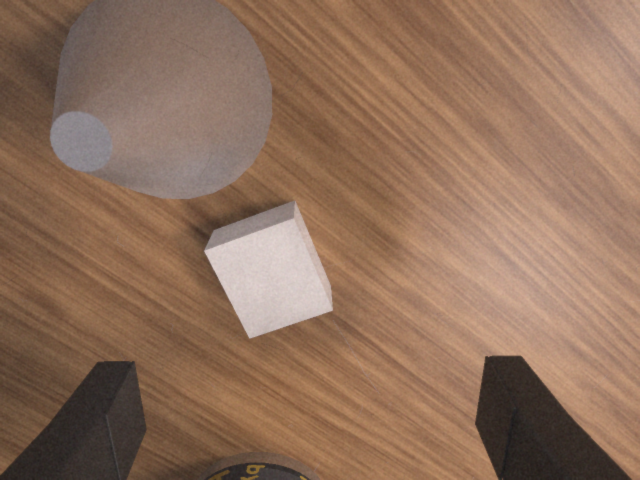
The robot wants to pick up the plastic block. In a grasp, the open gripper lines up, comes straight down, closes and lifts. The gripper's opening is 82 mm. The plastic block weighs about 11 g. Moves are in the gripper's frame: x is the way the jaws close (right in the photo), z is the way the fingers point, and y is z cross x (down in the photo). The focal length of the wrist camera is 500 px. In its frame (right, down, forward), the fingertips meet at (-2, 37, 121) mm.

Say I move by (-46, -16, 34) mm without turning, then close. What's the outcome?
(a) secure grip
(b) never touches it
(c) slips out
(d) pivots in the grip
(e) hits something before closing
e

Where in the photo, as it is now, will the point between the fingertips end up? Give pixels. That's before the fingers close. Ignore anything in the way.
(151, 271)

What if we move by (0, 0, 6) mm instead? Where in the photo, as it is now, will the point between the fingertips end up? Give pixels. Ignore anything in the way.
(311, 376)

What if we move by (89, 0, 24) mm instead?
(619, 333)

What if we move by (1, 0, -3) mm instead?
(317, 401)

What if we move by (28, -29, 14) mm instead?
(424, 260)
